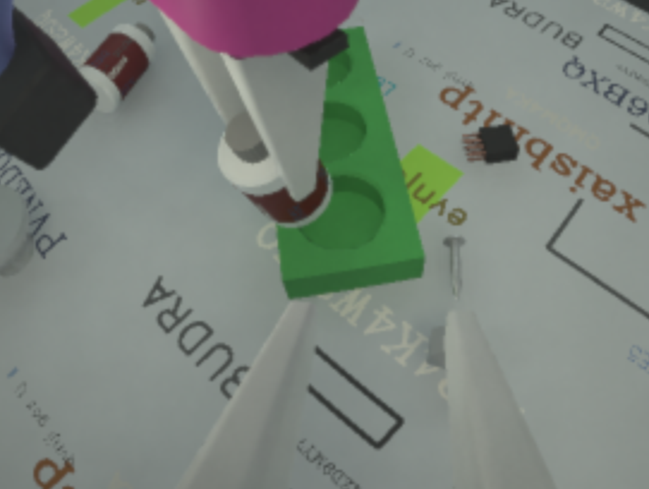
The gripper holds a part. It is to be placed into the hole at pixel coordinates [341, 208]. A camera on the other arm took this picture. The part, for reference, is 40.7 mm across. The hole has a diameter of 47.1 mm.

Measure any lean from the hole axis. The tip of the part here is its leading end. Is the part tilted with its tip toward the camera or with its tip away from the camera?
It's tilted 7.8° with its tip away from the camera.

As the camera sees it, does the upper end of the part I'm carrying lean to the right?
No

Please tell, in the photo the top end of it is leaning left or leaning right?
left

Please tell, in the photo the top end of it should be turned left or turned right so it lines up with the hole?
right

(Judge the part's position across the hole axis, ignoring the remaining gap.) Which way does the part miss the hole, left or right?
left

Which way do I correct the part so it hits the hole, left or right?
right

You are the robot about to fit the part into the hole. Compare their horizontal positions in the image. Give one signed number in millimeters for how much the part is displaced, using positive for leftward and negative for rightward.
+22.0 mm

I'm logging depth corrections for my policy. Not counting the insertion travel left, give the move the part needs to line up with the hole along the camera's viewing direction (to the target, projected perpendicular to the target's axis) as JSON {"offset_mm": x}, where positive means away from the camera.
{"offset_mm": -11.0}
